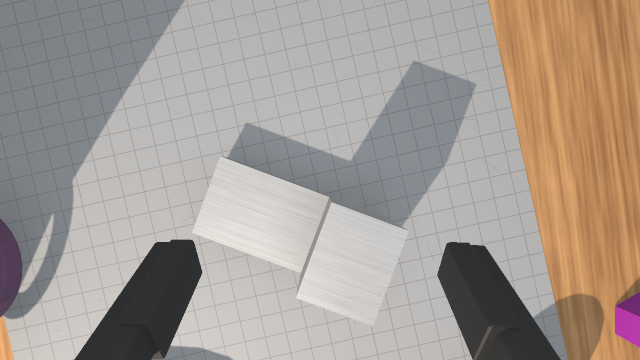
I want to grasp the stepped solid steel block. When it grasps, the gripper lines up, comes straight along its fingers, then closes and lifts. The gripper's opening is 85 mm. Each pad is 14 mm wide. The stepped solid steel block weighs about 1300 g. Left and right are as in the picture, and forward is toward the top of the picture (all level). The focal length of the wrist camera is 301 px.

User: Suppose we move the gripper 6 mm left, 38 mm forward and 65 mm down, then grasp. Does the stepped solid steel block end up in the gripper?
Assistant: No

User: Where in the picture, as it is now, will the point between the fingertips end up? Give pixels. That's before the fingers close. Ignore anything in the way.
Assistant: (309, 159)

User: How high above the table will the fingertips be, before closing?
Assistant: 30 mm

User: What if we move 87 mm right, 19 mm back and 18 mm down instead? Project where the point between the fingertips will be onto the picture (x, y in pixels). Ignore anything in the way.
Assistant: (531, 291)

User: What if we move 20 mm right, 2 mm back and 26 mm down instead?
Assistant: (365, 245)
